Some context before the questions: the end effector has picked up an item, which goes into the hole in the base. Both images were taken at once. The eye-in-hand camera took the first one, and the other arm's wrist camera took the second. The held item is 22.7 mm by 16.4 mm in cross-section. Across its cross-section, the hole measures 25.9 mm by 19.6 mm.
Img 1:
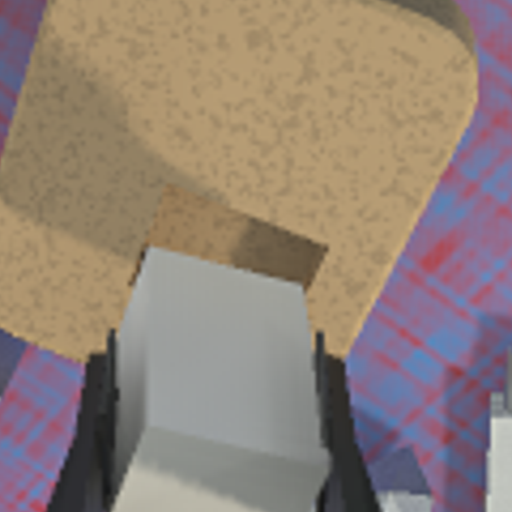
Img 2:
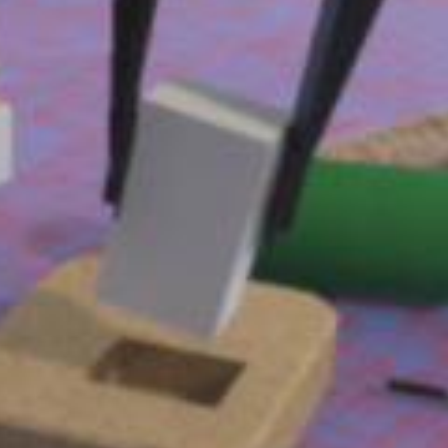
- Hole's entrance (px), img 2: [165, 371]
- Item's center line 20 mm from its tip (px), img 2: [194, 203]
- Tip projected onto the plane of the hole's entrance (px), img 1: [222, 264]
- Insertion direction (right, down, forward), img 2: [-0.01, 0.87, 0.49]
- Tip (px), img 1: [208, 311]
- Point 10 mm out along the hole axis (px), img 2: [168, 322]
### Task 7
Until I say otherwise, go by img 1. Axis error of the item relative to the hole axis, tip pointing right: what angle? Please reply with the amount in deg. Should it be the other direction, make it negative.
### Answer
-11
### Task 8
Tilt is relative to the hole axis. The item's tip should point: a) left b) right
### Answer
b
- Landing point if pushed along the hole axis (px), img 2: [162, 370]
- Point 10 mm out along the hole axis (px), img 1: [215, 300]
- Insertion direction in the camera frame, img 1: [0.18, -0.52, 0.84]
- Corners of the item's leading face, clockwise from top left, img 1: [149, 245], [302, 285], [263, 372], [116, 336]
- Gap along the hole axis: 13.7 mm
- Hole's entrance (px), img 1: [225, 266]
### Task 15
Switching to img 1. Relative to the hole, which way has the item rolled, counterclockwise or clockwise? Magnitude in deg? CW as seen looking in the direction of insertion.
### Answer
1° counterclockwise
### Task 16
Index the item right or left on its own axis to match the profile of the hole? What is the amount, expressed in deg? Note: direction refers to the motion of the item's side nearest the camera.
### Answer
1° right
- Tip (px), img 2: [166, 302]
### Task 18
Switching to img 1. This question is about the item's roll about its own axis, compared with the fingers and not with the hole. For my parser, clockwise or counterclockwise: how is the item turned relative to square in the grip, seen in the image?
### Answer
clockwise
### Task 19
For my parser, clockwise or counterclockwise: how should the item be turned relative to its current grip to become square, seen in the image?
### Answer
counterclockwise
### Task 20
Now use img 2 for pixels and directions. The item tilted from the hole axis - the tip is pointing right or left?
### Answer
Left
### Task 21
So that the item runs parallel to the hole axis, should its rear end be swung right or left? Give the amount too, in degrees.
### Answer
11° left
